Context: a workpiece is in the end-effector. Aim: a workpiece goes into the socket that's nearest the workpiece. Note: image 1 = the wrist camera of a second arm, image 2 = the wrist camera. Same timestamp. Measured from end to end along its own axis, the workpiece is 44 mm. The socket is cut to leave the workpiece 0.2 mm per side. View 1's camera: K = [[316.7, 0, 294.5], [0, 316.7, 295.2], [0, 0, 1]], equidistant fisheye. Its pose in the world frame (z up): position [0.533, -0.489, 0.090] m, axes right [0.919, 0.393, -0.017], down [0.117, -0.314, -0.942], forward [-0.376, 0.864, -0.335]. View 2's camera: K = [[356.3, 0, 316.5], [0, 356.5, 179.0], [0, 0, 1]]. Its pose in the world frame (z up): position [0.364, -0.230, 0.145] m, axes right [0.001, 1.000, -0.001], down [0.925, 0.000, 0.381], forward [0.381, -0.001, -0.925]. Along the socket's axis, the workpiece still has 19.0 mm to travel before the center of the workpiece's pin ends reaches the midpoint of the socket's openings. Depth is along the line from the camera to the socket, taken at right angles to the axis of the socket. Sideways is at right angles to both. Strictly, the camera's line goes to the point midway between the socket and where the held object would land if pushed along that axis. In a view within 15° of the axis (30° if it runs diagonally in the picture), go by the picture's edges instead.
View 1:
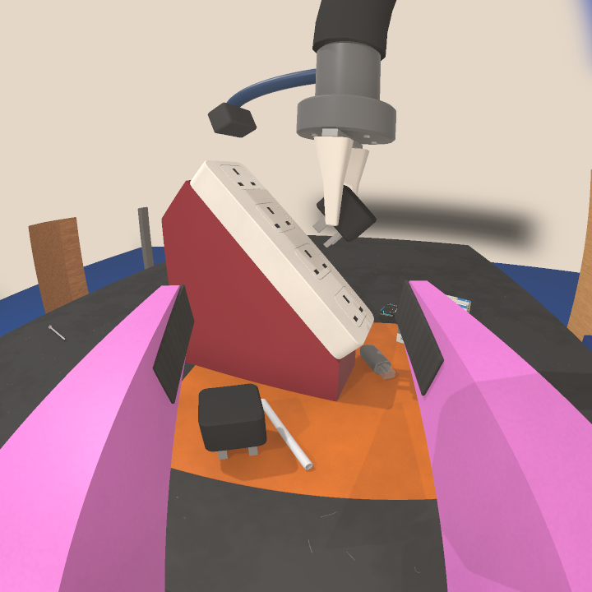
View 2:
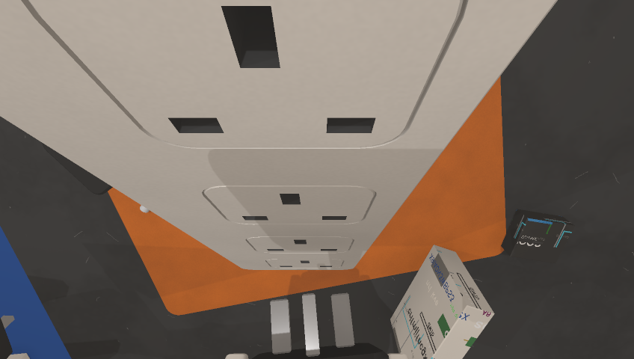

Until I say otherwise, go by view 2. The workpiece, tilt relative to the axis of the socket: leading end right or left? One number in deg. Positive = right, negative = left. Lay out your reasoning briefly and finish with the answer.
Leading end at (309, 295)
10 mm back along its center line: (311, 327)
If it were straight, that would be at (308, 327)
The difference has a component of 2.8 px right
At about 3.03 px/mm, that's 2.8 / 3.03 = 0.9 mm
Its rear end leans asin(0.9 / 10) = 5° that way, so its leading end points left
=> -5
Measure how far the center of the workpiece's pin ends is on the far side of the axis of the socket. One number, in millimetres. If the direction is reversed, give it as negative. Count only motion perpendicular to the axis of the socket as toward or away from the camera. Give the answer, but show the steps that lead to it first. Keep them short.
View 2: leading end at (309, 295), socket at (301, 245)
View 1: leading end at (321, 236), socket at (313, 260)
Let g be the gap along the axis, d the offset away from view 2's camera, and s the offset to the right in view 2
s ≈ 3.0 mm
In view 2 it looks 16.6 mm out along the axis: 0.98 g + 0.18 d = 16.6
In view 1 it looks -11.2 mm across the axis (down is positive): 0.99 d + 0.1 s = -11.2
Solving: g = 19.1 mm, d = -11.6 mm
=> -11.6
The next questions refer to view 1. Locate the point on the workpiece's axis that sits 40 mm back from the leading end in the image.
(356, 205)
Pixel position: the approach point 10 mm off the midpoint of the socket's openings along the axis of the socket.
(321, 253)
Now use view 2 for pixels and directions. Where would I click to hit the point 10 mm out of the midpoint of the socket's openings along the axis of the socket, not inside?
(300, 272)
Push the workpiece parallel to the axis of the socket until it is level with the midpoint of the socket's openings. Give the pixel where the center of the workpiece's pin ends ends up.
(309, 240)
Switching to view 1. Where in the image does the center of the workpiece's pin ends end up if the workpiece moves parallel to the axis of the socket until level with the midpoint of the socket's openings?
(306, 249)
